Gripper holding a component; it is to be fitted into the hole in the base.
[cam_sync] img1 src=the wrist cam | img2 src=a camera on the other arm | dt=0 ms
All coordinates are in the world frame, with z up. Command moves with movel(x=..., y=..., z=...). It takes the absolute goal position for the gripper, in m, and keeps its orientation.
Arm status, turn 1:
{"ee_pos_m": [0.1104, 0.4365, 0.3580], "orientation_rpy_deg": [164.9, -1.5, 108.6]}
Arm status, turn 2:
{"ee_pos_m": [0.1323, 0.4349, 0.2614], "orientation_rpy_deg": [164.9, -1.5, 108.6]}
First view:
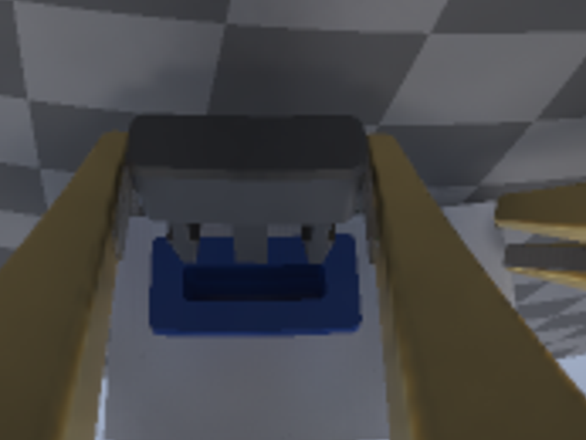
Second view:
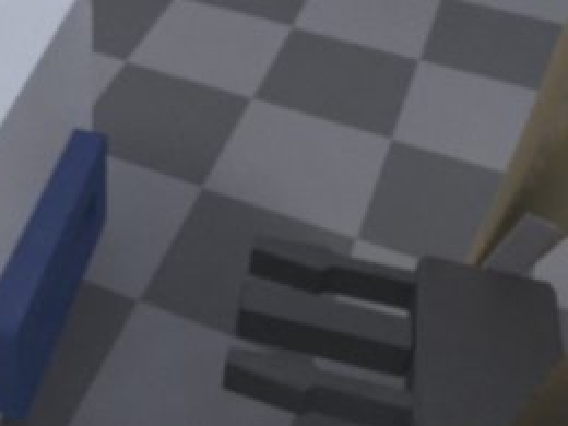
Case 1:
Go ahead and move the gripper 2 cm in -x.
movel(x=0.1123, y=0.4349, z=0.2614)
